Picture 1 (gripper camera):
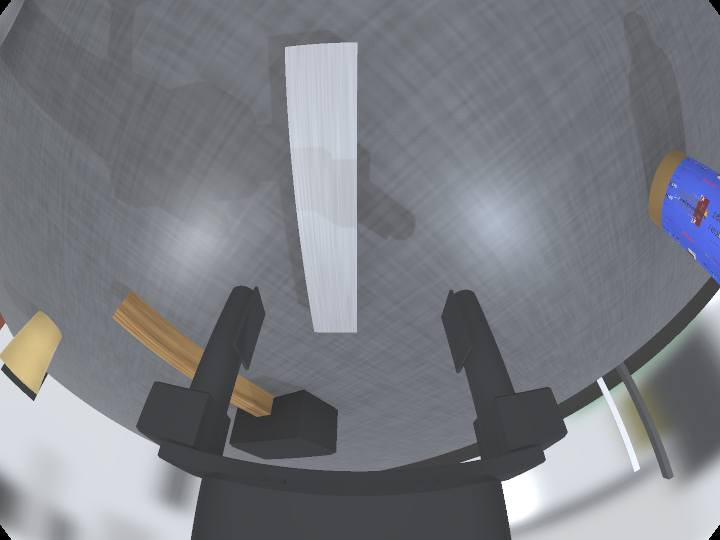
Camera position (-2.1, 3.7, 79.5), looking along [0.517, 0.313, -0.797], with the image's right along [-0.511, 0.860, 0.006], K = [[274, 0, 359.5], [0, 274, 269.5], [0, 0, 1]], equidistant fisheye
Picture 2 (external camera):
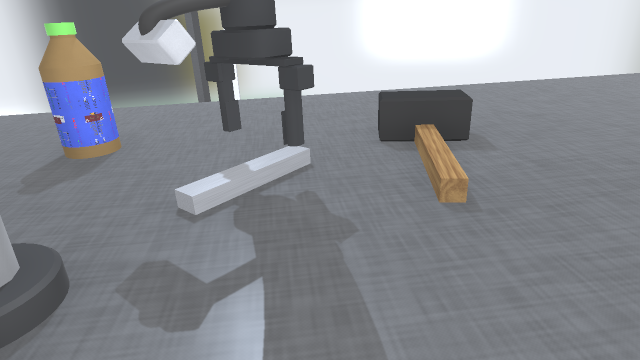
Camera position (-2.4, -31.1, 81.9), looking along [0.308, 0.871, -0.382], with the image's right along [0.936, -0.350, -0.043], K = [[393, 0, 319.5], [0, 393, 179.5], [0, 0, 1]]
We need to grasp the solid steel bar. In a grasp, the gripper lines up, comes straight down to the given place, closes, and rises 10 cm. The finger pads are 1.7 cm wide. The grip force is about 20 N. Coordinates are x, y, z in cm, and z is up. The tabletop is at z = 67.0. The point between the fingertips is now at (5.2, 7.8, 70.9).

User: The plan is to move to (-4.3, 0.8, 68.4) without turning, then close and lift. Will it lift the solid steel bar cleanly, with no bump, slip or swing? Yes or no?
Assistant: No
